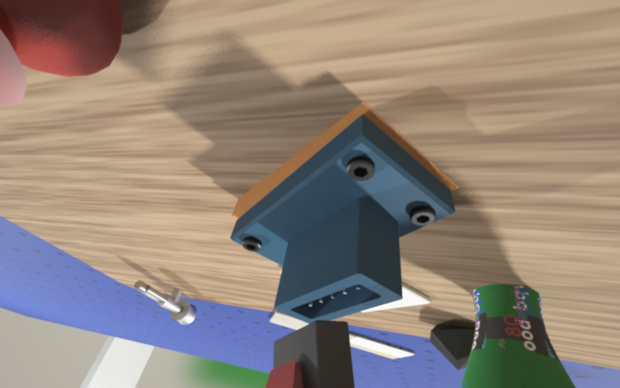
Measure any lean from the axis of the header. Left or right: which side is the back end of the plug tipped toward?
Right

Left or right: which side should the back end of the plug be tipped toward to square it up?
Left

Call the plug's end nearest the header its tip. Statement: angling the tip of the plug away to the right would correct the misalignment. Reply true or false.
true

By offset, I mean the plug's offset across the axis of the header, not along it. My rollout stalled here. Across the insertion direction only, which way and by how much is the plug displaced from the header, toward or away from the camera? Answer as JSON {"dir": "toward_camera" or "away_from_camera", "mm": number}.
{"dir": "toward_camera", "mm": 4.3}

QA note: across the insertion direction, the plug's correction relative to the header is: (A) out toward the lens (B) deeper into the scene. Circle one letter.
B

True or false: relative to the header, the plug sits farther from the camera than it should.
False

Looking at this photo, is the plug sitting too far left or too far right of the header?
It's sitting too far left.

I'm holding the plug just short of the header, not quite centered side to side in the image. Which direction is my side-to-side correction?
Rightward.

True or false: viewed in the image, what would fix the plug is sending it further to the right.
True

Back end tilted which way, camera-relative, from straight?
Away from the camera.

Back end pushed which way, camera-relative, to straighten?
Toward the camera.

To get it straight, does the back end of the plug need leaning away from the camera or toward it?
Toward the camera
